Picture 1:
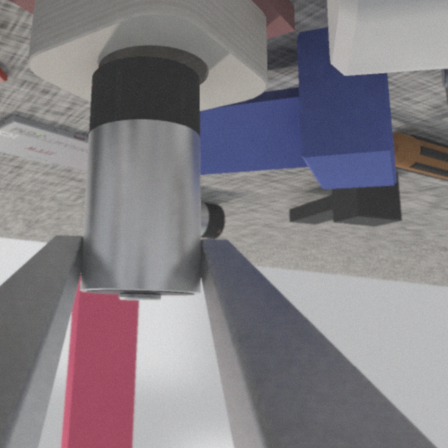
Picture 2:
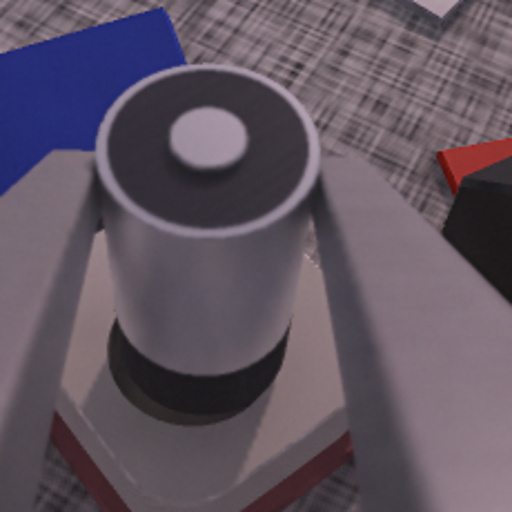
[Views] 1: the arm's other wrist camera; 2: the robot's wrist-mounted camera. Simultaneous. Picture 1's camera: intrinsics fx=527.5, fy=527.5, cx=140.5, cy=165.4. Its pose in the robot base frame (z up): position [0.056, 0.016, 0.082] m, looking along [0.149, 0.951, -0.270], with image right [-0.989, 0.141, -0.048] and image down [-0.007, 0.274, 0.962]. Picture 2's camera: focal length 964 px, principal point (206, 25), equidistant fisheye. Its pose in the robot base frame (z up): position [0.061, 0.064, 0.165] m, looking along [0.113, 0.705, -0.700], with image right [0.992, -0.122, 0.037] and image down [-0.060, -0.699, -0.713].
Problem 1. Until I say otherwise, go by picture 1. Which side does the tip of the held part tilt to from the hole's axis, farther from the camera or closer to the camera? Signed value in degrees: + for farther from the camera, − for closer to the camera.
0
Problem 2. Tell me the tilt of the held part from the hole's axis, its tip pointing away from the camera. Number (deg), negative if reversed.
0
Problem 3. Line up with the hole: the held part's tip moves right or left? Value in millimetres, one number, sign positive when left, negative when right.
-1.7
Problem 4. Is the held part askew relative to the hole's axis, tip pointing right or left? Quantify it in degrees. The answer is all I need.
1° left
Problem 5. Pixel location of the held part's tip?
(145, 80)
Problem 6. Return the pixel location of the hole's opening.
(153, 72)
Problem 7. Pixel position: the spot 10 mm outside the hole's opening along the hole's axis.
(151, 111)
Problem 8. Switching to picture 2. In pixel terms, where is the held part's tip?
(203, 340)
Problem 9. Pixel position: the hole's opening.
(191, 349)
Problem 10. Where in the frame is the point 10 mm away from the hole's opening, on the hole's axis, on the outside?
(193, 320)
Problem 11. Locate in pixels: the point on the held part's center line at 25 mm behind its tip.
(205, 257)
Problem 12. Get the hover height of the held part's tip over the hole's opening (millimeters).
1.9
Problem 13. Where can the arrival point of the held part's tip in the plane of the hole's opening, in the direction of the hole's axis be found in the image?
(202, 346)
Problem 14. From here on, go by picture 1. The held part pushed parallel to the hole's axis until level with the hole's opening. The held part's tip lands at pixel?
(146, 73)
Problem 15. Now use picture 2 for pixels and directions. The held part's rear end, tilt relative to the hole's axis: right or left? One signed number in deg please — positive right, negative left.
-1
